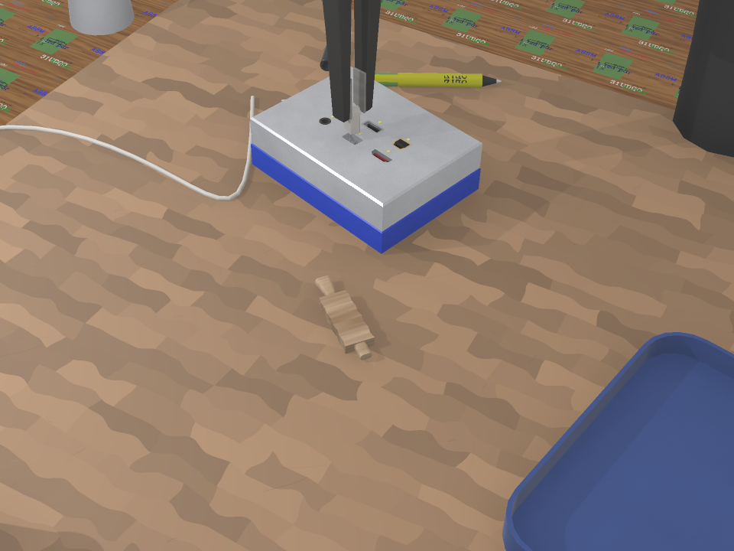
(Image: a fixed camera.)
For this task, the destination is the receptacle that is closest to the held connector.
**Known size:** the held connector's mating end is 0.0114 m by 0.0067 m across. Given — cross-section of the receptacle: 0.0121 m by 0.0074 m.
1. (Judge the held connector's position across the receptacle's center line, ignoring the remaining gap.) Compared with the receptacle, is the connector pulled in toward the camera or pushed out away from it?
Pushed out
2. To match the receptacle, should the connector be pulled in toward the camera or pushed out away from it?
Pulled in
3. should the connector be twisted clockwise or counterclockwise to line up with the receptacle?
counterclockwise
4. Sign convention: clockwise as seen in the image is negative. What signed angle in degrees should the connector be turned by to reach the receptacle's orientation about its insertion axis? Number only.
23
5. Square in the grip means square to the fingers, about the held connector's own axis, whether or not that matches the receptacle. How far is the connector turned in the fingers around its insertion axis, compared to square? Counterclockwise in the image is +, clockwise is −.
-23°
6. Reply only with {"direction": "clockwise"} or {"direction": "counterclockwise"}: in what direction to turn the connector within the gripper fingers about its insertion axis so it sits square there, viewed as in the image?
{"direction": "counterclockwise"}
